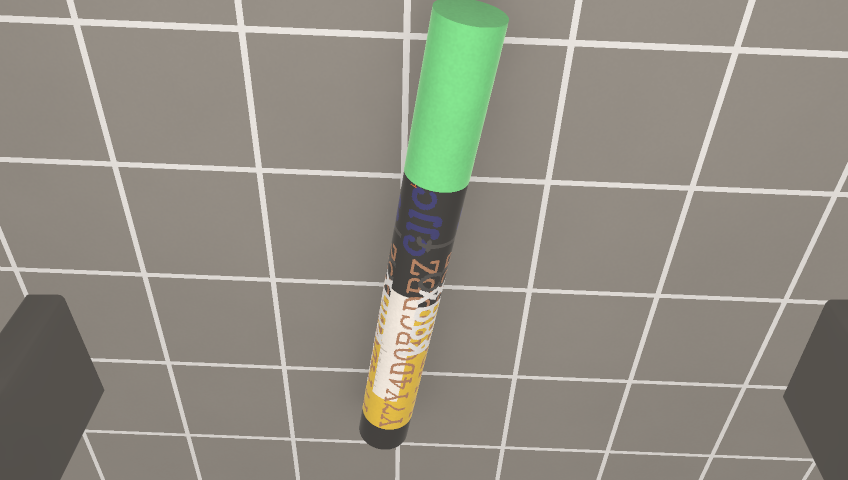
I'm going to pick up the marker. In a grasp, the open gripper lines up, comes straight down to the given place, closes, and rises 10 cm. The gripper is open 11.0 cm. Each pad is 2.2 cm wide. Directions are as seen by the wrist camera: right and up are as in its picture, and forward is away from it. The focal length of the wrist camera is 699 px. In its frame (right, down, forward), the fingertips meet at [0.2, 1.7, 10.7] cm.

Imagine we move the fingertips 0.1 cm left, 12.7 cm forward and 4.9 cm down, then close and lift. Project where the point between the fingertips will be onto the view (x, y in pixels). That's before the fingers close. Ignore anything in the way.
[429, 435]

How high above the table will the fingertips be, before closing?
0.6 cm

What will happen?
It's held firmly, and lifts cleanly.
